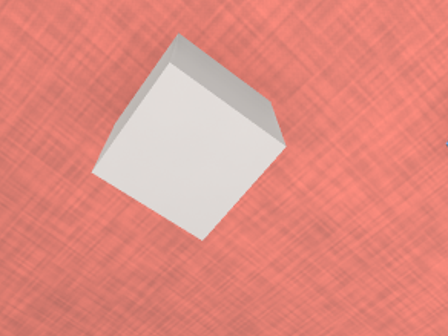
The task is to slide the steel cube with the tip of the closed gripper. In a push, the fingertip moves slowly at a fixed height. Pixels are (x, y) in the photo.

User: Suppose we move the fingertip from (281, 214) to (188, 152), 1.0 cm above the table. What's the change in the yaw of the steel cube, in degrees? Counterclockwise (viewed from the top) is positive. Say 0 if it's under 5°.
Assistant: -43

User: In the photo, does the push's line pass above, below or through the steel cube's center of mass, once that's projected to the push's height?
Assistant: Below it

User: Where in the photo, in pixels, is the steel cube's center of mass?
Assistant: (190, 133)
